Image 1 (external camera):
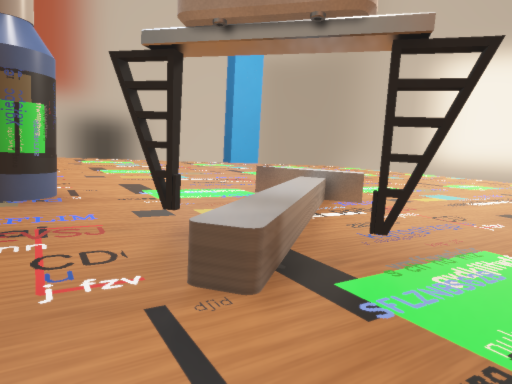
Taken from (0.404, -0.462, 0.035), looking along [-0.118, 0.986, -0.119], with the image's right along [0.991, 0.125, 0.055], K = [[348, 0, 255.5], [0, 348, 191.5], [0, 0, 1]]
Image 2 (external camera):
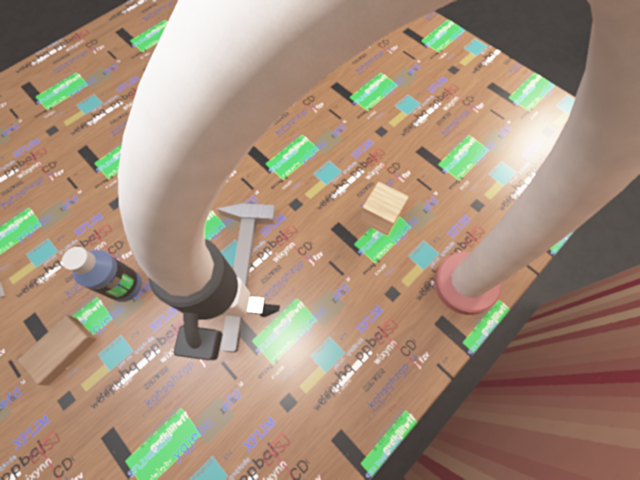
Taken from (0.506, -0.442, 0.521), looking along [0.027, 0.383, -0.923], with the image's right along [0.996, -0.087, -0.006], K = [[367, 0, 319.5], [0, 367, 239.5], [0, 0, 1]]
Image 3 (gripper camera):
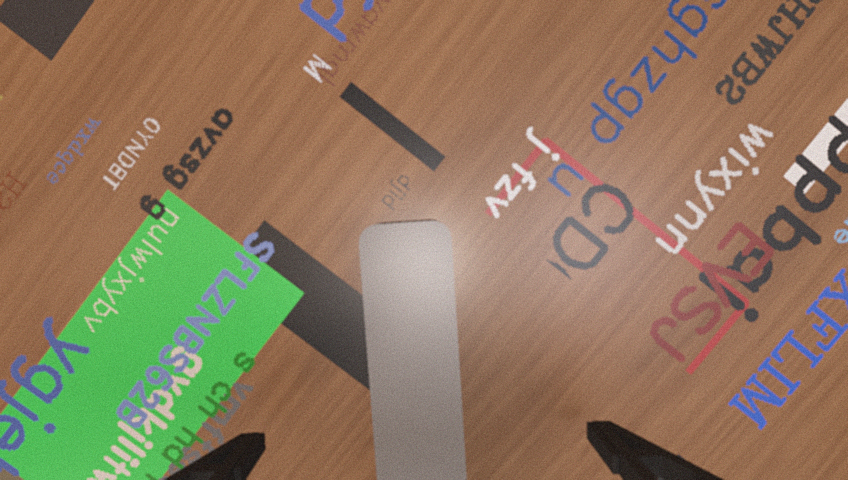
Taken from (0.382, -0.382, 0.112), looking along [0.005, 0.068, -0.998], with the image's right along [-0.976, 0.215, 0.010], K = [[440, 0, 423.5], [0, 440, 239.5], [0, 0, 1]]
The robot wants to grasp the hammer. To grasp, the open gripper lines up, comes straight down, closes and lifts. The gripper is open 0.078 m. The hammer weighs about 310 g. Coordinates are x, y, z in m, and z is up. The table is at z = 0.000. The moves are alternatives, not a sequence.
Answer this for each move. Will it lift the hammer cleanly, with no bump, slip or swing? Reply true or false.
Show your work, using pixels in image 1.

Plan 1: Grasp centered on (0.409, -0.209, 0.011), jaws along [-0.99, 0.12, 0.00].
Open fingertips: (252, 182) and (360, 191)
Their height above the table: 0.011 m
Way in: clear.
The fingers overlap it by 0.006 m from their tips.
Width at the pads: 0.020 m
Once gripped, the pads press on it head-on.
Weight: about 310 g
Center of mass: (315, 185), 0.020 m horizontally from the middle of where it's gripped
The pads can hold that.
Answer: true

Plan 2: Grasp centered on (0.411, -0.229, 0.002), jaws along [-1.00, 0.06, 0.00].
Open fingertips: (250, 198) and (367, 207)
Their height above the table: 0.002 m
Way in: clear.
The fingers overlap it by 0.015 m from their tips.
Width at the pads: 0.020 m
Once gripped, the pads press on it head-on.
Weight: about 310 g
Center of mass: (315, 185), 0.039 m horizontally from the middle of where it's gripped
The pads can hold that.
Answer: true
